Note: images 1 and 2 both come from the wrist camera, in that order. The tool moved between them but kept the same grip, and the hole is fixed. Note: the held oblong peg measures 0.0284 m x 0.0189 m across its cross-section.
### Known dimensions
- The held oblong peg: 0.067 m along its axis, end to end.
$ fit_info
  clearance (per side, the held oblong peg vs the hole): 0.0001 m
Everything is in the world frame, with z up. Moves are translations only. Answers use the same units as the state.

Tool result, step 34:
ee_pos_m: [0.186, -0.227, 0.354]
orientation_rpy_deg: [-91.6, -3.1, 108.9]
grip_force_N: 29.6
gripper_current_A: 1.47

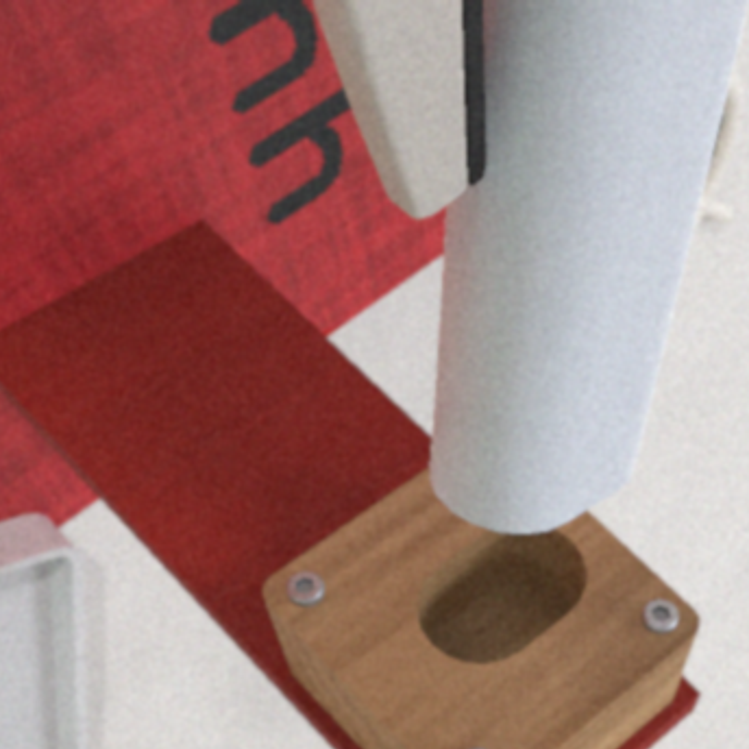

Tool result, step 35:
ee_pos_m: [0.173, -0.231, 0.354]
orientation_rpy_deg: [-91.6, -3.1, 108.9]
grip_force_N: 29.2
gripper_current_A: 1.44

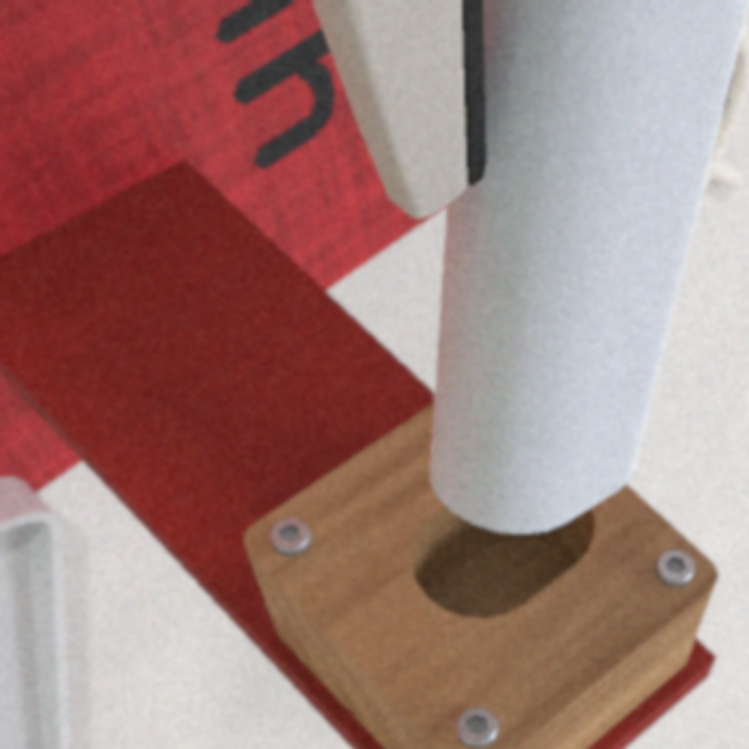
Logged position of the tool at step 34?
[0.186, -0.227, 0.354]
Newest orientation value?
[-91.6, -3.1, 108.9]
